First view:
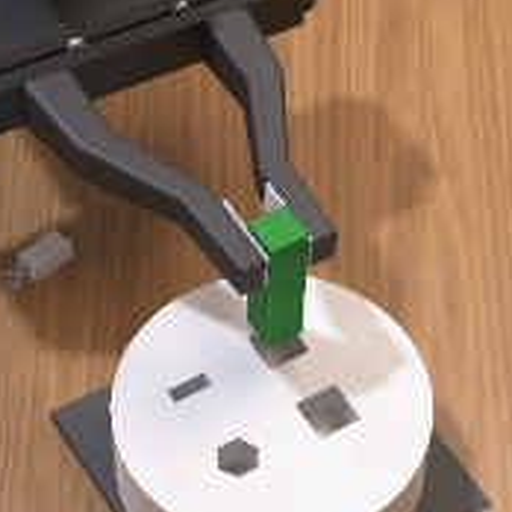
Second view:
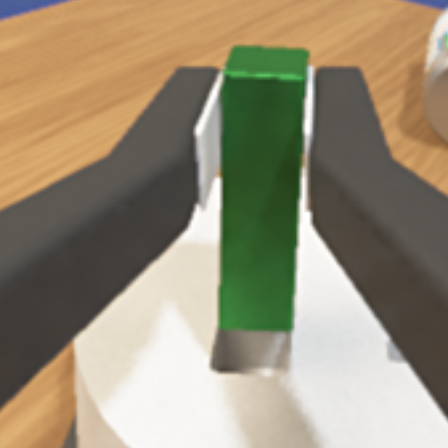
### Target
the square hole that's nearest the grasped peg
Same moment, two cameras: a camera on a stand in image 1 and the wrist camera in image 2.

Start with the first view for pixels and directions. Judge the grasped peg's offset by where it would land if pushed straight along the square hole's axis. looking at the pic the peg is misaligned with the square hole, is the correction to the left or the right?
to the right
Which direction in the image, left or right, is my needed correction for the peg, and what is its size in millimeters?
Right, 1 mm
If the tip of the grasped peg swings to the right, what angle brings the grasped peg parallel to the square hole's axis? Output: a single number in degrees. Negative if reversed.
0
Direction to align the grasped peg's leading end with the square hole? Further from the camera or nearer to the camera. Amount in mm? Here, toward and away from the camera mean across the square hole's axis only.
0 mm
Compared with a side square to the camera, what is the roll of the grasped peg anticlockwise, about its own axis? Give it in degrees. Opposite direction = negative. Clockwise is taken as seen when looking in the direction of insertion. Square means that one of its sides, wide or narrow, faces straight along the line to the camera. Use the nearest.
+33
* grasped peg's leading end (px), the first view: (274, 325)
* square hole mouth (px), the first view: (278, 344)
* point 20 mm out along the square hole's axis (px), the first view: (280, 303)
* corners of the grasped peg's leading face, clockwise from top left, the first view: (245, 319), (282, 301), (304, 331), (267, 349)
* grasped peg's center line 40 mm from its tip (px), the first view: (278, 237)
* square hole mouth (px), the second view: (252, 343)
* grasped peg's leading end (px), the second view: (258, 304)
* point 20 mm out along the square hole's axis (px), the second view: (257, 242)
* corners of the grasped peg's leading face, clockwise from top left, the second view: (227, 277), (297, 280), (293, 334), (216, 330)
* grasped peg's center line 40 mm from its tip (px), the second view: (267, 83)
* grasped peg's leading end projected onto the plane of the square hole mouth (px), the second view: (256, 347)
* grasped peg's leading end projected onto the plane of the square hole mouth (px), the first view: (274, 342)
